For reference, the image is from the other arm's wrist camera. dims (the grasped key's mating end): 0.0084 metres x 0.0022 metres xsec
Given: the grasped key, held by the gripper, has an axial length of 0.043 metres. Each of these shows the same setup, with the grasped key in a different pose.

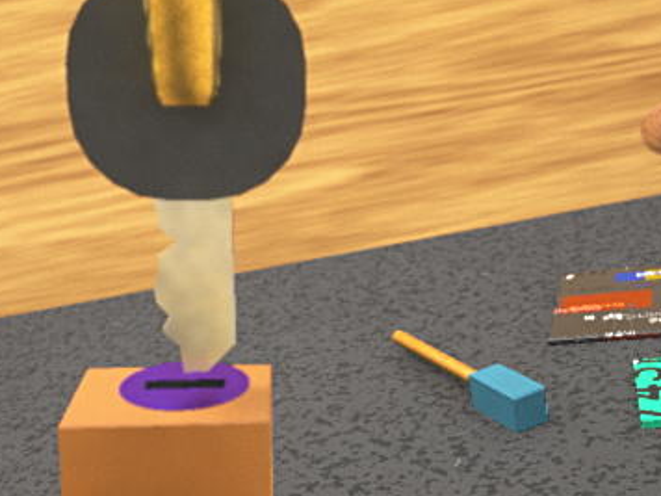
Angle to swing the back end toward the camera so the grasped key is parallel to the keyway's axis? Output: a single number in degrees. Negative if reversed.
0
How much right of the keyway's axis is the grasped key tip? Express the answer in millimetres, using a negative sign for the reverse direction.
1.3
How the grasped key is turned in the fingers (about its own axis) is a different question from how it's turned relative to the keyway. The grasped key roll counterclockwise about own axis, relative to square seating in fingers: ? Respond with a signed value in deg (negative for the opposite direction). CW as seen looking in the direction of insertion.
0
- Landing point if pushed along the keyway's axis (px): (197, 389)
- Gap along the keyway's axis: 2.4 mm

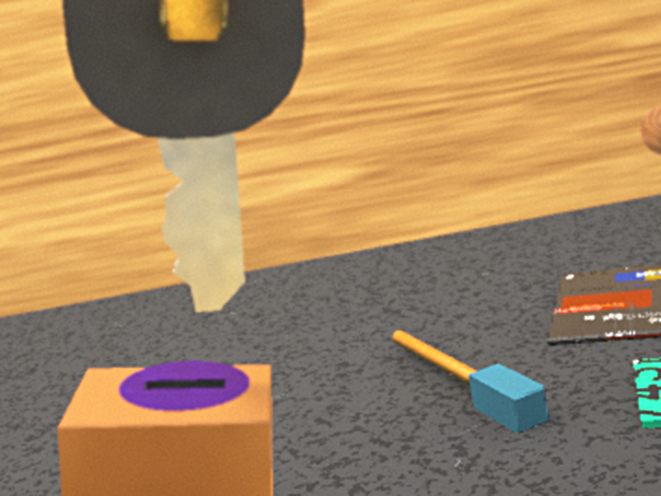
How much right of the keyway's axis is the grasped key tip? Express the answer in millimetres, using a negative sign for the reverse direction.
2.7
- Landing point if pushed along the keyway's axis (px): (210, 384)
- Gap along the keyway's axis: 8.8 mm

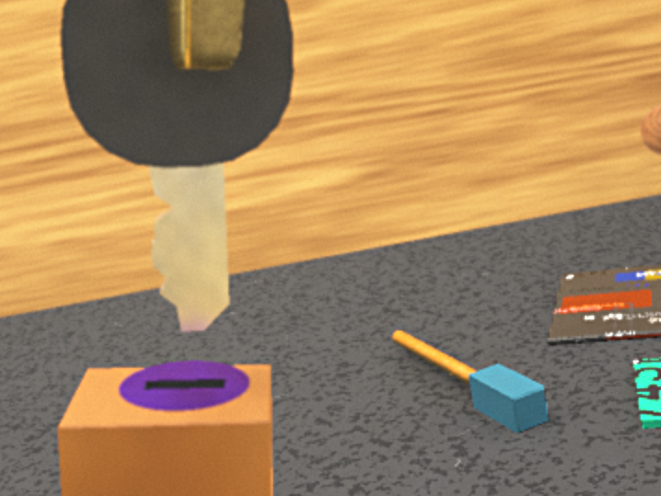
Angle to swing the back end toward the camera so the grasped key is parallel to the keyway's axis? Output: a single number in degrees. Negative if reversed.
-2
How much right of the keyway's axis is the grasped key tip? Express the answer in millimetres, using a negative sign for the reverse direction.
1.1
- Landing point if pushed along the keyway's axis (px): (194, 370)
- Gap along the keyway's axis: 5.2 mm

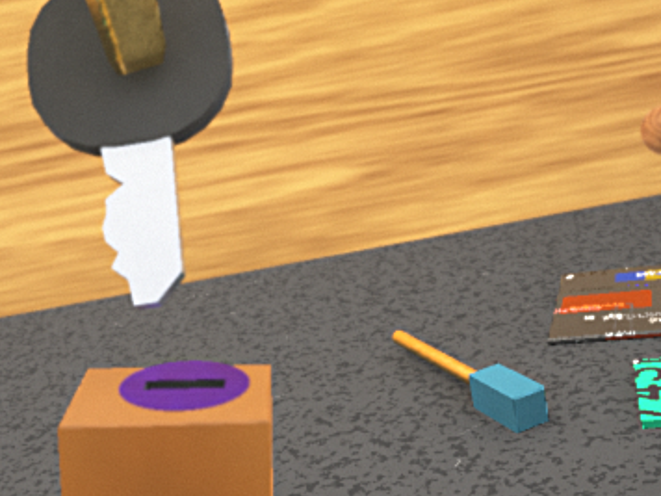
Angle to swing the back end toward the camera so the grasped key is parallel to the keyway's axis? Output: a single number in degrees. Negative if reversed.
33
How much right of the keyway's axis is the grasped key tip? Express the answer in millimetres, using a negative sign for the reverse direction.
-3.7
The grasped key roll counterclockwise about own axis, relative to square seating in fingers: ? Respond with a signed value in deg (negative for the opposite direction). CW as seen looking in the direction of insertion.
-32
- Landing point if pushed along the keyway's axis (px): (150, 384)
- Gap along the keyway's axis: 9.1 mm

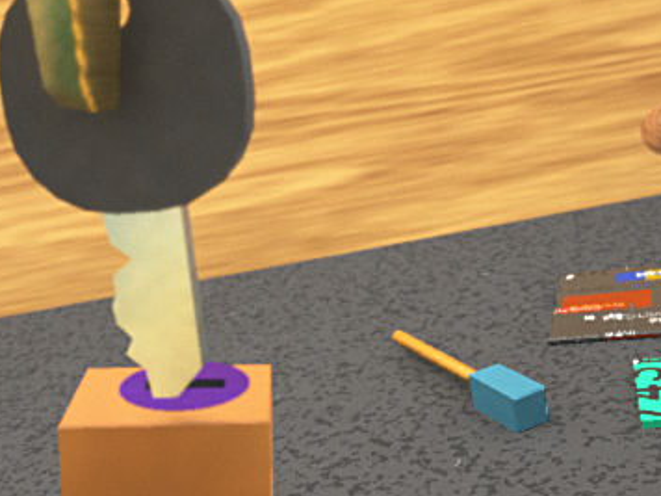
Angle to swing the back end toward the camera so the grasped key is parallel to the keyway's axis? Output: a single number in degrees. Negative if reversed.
1
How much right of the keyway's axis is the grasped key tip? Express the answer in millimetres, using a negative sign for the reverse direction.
-1.7
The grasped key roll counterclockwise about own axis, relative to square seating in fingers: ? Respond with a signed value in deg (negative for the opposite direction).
27
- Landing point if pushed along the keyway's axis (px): (170, 420)
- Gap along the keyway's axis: 3.0 mm

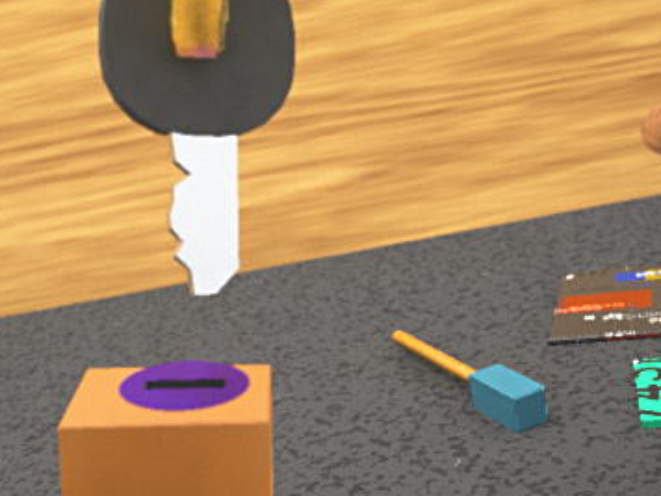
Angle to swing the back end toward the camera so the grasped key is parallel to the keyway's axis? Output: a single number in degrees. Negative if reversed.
16
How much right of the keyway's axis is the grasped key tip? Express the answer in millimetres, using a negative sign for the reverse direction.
2.3
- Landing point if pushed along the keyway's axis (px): (204, 350)
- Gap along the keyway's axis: 7.1 mm

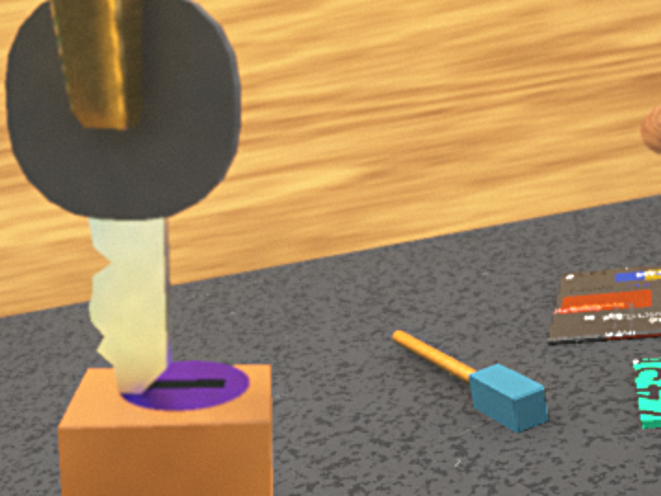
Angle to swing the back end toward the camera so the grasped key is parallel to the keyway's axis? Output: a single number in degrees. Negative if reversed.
2
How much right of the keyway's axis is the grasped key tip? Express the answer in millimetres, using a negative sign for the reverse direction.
-5.7
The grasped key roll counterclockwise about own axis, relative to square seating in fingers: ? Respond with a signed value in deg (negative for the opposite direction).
8
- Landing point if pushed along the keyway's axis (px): (132, 391)
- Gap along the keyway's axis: 0.2 mm

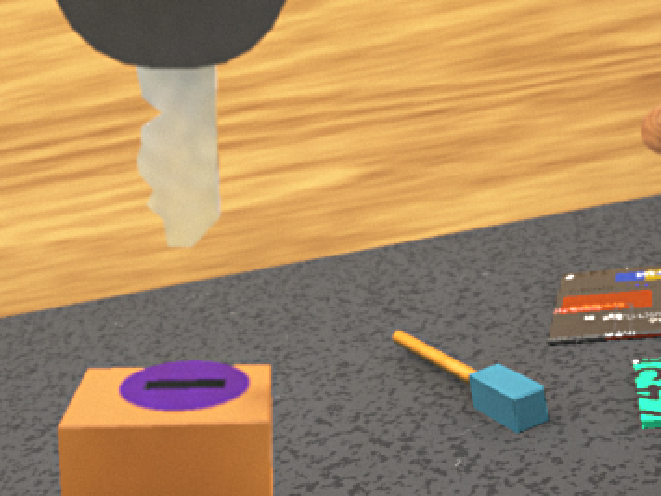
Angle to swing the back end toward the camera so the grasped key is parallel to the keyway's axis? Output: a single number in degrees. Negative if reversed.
0
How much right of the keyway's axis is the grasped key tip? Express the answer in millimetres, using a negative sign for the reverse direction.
0.0
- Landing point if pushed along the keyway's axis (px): (185, 384)
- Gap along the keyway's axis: 16.0 mm
